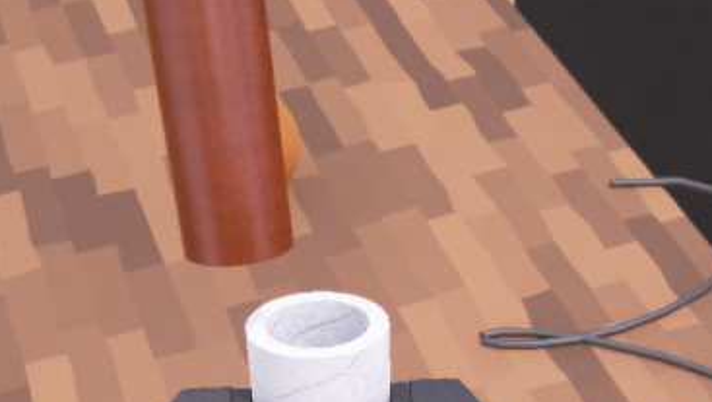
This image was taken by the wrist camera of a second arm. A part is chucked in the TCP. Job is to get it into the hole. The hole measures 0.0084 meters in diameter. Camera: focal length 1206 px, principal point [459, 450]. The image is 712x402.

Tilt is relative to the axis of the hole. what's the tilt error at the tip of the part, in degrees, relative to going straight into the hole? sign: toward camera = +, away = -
+5°
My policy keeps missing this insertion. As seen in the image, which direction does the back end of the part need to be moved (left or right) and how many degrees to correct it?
Right, 3 degrees
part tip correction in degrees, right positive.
-3
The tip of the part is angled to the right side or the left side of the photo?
It is angled to the right side.
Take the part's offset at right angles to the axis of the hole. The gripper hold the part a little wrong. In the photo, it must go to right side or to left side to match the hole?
Right side
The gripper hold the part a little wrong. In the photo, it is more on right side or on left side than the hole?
Left side
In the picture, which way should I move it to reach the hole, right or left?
right
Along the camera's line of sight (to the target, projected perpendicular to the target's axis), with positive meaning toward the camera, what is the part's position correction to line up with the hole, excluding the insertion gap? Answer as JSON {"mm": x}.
{"mm": -0.9}
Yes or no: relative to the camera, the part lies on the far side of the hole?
No
